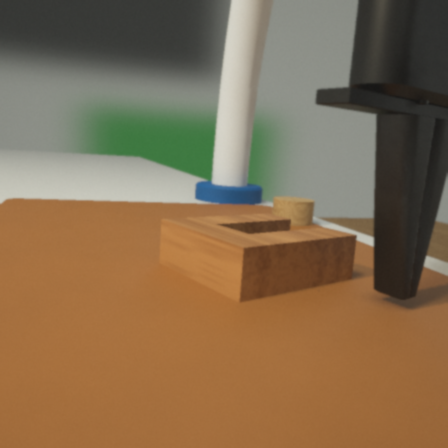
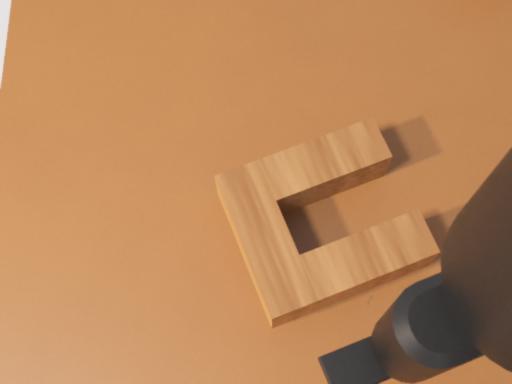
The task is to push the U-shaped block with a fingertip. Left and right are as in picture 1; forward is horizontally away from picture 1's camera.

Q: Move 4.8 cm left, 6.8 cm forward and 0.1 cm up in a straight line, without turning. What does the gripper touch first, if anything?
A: The U-shaped block
